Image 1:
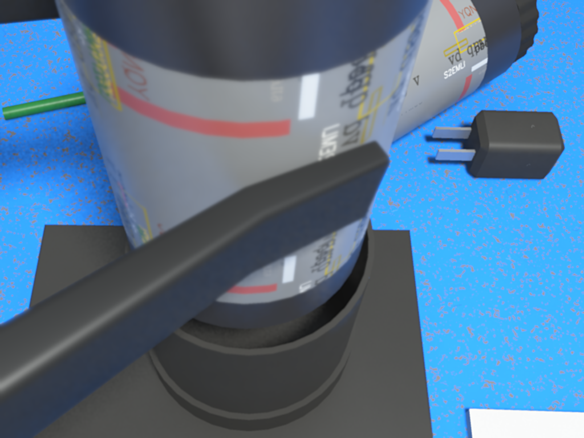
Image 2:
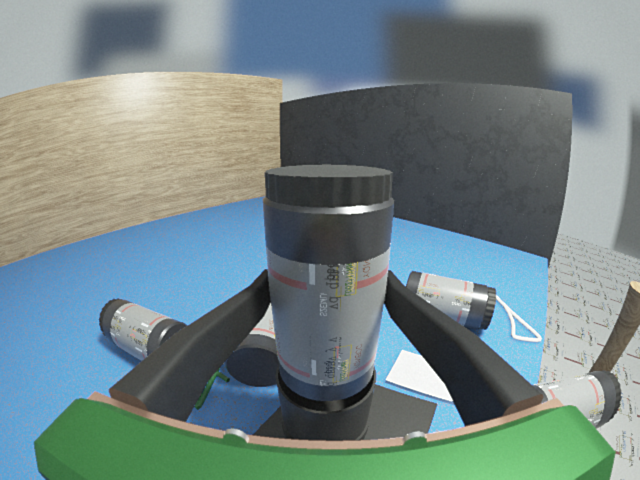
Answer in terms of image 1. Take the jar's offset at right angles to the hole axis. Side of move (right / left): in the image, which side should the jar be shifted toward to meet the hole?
Right
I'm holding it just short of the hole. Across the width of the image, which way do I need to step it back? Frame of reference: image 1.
To the right.
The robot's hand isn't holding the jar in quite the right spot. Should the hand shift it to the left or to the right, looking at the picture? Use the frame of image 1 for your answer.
It should shift it to the right.
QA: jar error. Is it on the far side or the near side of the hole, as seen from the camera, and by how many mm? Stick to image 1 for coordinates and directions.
Near side, 0.7 mm
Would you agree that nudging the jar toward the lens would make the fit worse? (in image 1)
Yes
